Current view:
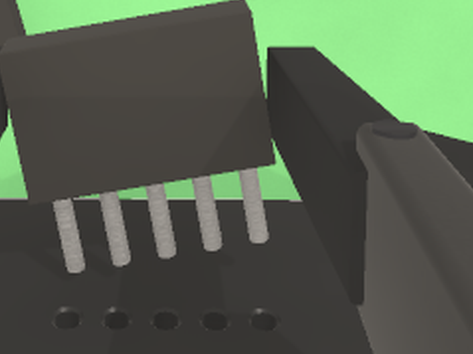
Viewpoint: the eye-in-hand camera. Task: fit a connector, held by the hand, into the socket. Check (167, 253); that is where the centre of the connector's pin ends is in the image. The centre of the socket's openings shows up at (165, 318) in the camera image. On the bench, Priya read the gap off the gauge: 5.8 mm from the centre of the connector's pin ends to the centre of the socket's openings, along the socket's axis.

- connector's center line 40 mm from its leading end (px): (125, 32)
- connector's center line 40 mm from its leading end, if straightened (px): (168, 31)
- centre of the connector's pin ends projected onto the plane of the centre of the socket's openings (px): (167, 283)

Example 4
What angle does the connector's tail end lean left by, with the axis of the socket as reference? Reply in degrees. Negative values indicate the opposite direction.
+10.2

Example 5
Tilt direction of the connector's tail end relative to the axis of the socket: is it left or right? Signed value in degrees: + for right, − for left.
-10.2

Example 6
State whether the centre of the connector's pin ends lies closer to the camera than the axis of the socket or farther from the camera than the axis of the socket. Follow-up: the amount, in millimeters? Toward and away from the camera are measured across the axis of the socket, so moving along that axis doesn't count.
farther, 9 mm

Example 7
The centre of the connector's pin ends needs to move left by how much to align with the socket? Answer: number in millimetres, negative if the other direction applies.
0

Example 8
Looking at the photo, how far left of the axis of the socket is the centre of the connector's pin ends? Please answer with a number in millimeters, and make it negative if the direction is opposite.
0

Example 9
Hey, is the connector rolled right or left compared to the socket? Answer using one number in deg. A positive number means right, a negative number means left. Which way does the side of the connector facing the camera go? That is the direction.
+0.8
